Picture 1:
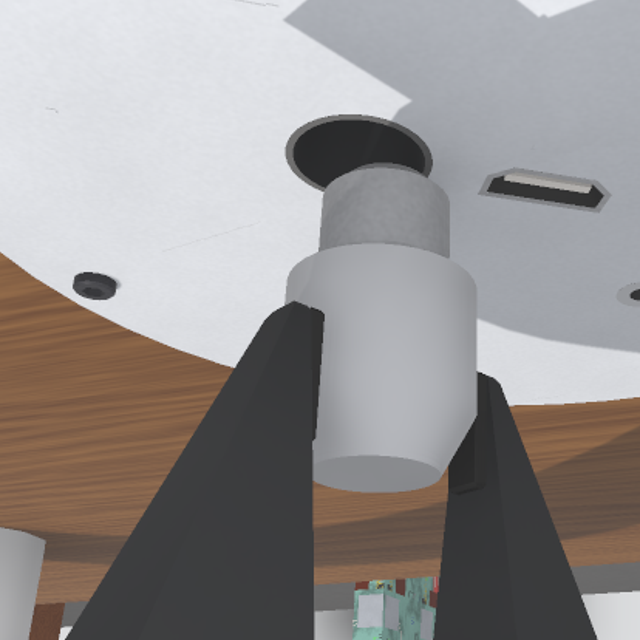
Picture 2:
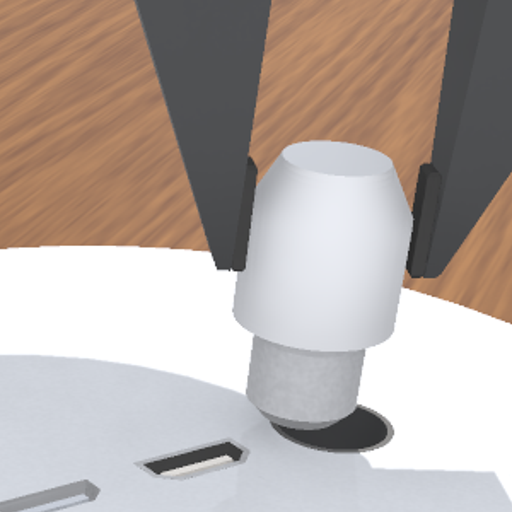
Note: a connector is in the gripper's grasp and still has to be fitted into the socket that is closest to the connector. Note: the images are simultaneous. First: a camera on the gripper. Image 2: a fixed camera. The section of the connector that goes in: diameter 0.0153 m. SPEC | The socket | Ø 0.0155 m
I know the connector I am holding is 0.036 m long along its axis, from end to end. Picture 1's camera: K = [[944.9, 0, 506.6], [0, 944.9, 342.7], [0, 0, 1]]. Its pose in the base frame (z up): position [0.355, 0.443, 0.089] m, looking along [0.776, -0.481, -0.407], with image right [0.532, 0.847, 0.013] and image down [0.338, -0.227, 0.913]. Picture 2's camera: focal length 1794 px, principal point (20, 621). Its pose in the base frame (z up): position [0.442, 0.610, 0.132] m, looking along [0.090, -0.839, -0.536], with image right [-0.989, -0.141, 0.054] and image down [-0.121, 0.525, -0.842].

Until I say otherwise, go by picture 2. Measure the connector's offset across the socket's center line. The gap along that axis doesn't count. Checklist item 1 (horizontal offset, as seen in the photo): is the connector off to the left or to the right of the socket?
Left
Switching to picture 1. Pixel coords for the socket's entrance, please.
(359, 159)
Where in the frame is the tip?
(387, 188)
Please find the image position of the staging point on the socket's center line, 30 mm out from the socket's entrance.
(345, 396)
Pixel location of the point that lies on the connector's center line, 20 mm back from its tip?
(380, 338)
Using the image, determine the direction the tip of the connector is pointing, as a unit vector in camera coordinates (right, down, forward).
[-0.01, -0.91, 0.41]
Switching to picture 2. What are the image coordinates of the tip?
(298, 412)
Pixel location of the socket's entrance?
(331, 424)
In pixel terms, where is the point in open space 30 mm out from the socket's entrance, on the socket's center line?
(365, 217)
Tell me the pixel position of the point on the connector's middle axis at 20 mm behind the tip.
(319, 276)
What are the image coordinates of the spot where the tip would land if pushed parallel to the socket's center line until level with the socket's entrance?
(297, 422)
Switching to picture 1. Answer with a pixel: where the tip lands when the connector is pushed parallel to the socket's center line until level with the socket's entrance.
(388, 177)
